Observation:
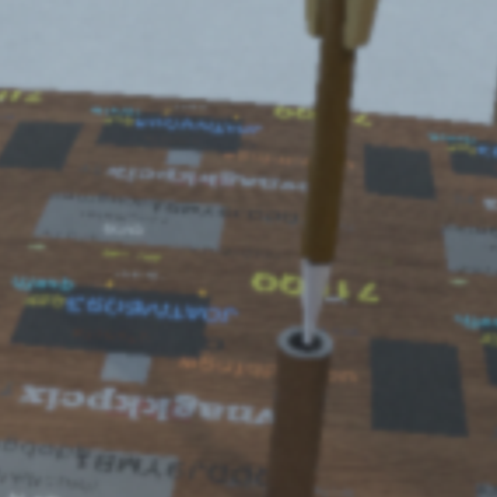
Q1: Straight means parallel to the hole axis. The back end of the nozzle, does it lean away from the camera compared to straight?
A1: Yes
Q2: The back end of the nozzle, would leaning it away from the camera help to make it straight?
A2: No
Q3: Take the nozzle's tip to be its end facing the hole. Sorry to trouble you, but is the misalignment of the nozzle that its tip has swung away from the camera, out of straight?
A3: No
